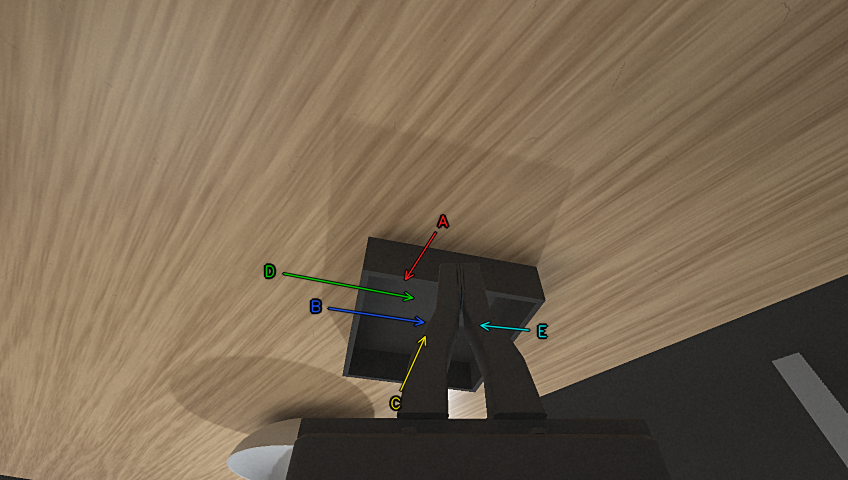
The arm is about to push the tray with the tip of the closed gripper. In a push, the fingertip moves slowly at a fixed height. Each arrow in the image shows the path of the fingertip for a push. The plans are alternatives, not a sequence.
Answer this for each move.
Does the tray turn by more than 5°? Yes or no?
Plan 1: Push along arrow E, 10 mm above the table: No
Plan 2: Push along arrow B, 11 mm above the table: No
